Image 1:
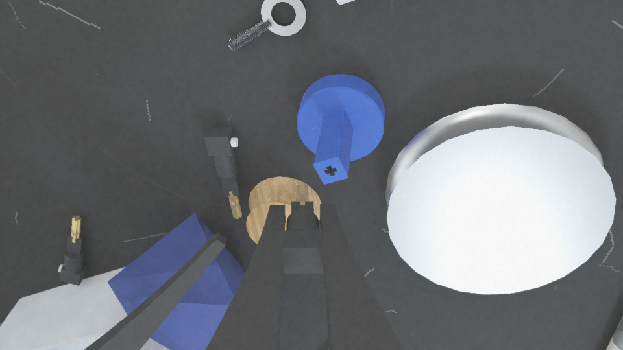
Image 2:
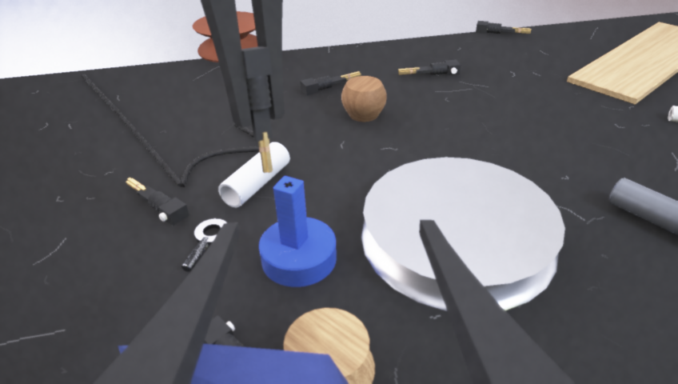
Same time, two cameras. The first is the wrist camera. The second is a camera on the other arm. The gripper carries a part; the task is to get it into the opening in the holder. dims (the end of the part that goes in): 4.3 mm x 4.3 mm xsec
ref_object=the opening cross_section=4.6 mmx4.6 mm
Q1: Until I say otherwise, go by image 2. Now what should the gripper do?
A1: Tilt the part's tail end 16 degrees toward the camera, pivoting on its tip. Turn it 23 degrees counterclockwise, as seen from its tail end. Move the part 8 mm right and 4 mm away from the camera. Then push it straight in.
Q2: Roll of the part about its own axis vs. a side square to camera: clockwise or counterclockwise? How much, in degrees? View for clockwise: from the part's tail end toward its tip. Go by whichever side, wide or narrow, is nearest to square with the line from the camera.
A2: Unclear from this view: somewhere between 12 degrees counterclockwise and 54 degrees counterclockwise. I'd look again from closer, or from another side.
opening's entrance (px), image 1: (330, 171)
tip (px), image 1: (302, 187)
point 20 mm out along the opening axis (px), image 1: (325, 205)
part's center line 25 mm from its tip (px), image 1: (302, 219)
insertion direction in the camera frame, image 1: [0.12, -0.59, 0.80]
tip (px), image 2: (267, 171)
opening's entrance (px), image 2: (288, 184)
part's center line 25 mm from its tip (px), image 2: (260, 113)
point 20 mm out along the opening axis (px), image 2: (284, 146)
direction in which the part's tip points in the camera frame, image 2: [0.07, 0.93, 0.37]
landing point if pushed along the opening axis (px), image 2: (270, 192)
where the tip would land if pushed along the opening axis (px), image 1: (306, 168)
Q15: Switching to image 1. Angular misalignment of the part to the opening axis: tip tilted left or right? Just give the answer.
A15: left
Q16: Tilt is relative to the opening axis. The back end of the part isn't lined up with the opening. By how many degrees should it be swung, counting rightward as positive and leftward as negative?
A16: -6°
